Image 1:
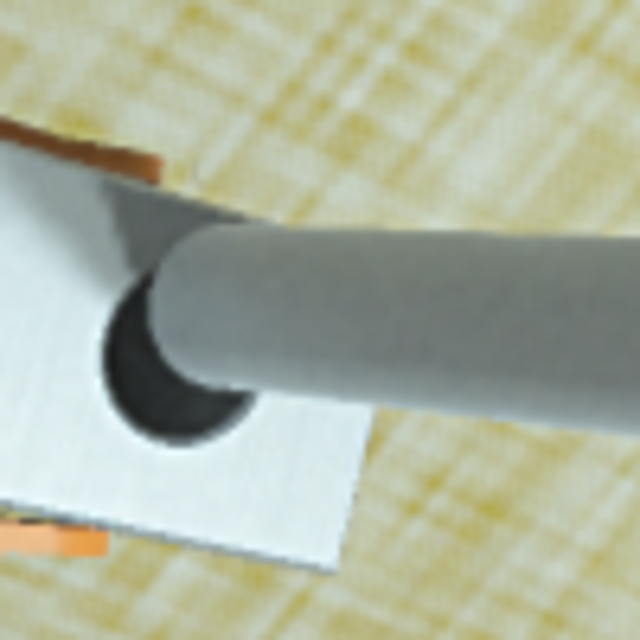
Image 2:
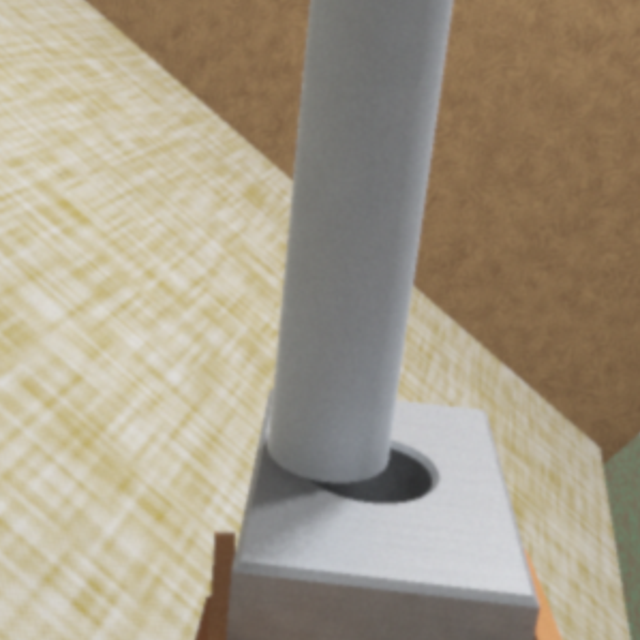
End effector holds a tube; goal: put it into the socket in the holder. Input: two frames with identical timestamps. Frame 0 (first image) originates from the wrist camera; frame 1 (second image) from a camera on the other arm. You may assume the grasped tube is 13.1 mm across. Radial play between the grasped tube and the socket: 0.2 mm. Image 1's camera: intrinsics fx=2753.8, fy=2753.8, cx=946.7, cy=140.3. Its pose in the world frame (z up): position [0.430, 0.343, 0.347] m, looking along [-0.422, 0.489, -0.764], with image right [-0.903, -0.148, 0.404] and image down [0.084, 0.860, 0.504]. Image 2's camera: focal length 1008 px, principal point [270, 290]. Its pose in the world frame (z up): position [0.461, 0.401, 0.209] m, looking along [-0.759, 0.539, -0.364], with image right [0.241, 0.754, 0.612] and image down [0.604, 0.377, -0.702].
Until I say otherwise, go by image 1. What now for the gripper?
Shift the tube 4 mm down in the image and 3 mm toward the camera. Then guide it straight in.
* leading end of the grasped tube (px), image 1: [225, 305]
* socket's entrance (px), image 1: [186, 354]
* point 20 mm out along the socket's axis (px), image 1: [315, 366]
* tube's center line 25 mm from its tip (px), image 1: [386, 317]
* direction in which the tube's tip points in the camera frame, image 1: [-0.67, 0.01, 0.74]
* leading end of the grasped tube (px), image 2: [327, 451]
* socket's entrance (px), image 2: [369, 467]
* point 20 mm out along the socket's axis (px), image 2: [391, 289]
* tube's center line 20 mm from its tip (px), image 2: [348, 277]
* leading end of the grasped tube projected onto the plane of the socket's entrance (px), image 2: [327, 453]
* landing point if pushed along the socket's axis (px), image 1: [224, 305]
